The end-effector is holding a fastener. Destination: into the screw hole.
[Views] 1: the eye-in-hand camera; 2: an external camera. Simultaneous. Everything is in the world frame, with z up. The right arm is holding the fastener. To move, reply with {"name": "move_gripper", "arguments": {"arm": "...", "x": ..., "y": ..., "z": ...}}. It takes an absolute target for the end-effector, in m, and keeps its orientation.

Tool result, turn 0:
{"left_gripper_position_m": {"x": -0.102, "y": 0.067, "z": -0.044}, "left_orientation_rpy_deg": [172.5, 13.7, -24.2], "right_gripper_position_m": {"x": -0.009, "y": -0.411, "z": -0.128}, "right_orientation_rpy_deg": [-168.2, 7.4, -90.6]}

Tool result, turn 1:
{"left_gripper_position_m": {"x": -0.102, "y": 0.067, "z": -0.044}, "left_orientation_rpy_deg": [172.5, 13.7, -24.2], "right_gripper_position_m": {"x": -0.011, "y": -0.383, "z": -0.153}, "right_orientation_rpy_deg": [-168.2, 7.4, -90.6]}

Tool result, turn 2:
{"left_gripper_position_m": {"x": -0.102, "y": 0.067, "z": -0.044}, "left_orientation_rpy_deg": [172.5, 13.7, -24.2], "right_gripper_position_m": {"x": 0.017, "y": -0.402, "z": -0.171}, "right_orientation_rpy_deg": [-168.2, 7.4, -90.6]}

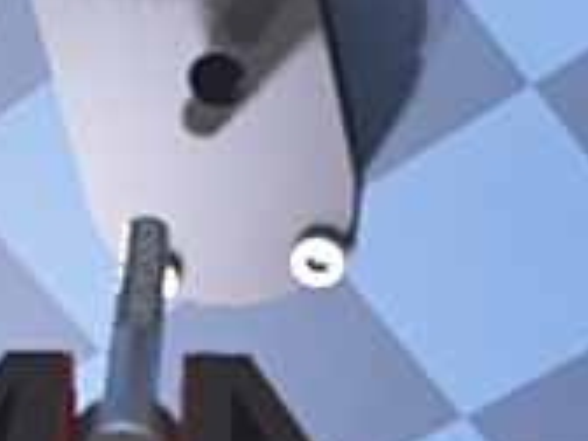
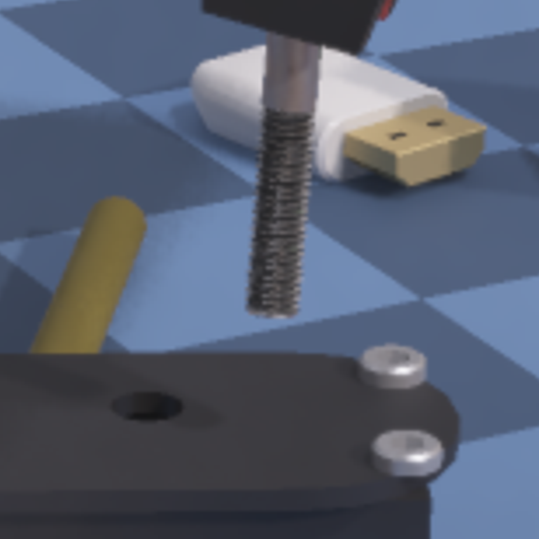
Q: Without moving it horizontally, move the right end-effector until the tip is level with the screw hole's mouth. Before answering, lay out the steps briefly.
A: Now at {"x": 0.017, "y": -0.402, "z": -0.171}
Move by {"x": 0.000, "y": 0.000, "z": -0.013}
x: 0.017 + 0.000 = 0.017
y: -0.402 + 0.000 = -0.402
z: -0.171 - 0.013 = -0.184
So: {"name": "move_gripper", "arguments": {"arm": "right", "x": 0.017, "y": -0.402, "z": -0.184}}
